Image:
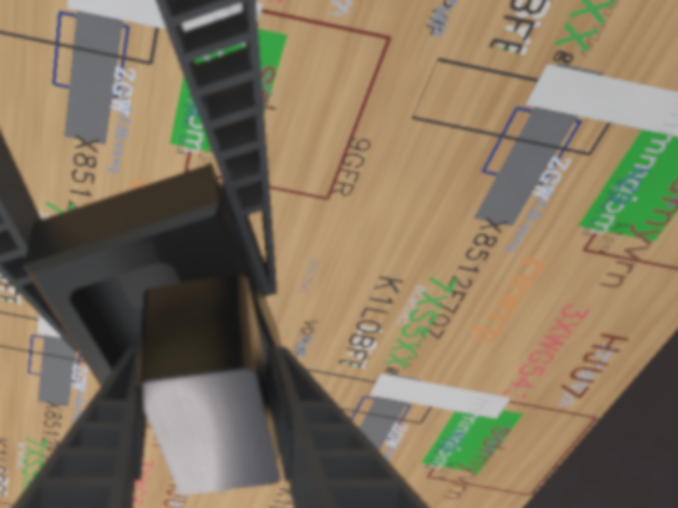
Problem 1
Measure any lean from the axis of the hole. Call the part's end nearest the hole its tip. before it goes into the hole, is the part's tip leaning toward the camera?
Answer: yes
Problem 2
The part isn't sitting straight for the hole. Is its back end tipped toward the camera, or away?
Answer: Away
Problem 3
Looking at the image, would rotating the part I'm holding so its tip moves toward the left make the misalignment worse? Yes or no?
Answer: No
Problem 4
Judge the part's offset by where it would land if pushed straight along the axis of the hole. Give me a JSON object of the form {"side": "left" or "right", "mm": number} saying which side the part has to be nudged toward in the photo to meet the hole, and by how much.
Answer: {"side": "left", "mm": 12}
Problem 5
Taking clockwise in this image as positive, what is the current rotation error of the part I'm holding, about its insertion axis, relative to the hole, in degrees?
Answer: +8°
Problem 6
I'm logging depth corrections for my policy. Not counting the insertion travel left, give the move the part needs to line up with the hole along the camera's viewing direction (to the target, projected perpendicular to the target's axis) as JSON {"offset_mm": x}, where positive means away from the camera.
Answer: {"offset_mm": 5}
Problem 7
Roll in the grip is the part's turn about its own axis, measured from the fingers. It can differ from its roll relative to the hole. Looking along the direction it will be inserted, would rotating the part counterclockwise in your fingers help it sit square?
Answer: No
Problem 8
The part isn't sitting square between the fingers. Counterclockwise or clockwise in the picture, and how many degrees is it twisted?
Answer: Counterclockwise, 13°
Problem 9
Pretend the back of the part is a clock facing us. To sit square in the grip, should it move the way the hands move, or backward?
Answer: It should move the way the hands move, 13°.
